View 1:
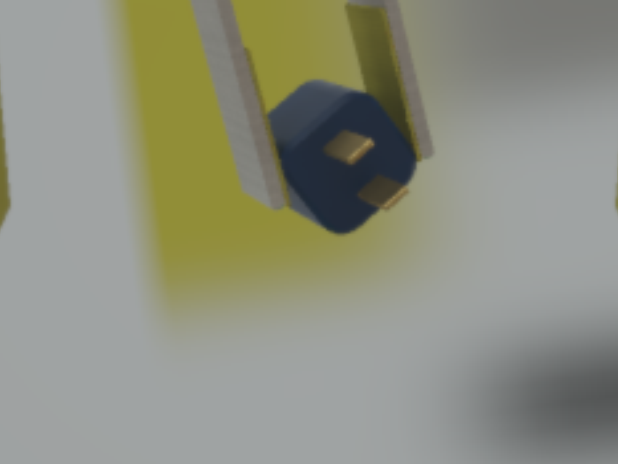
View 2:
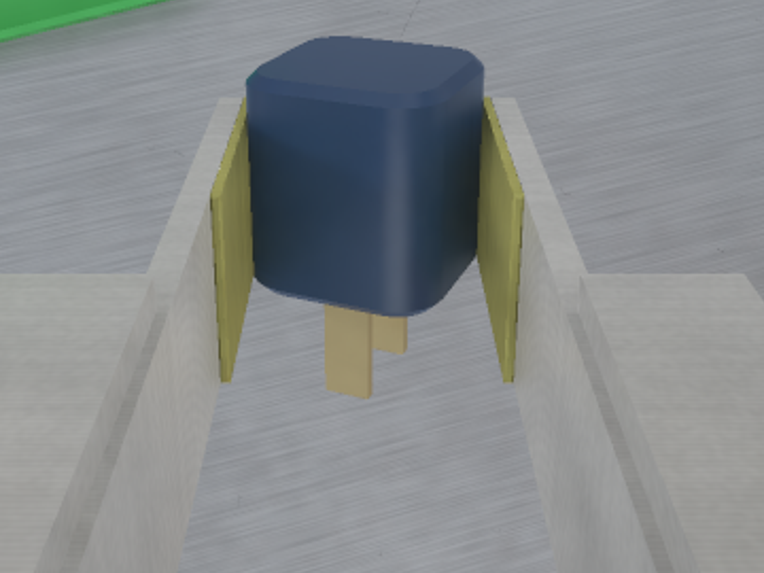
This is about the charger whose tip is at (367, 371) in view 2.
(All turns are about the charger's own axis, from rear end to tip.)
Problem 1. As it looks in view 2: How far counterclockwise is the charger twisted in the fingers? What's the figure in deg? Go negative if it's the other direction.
-23

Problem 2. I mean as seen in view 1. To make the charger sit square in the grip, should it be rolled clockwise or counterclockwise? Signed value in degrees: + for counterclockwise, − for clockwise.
-23
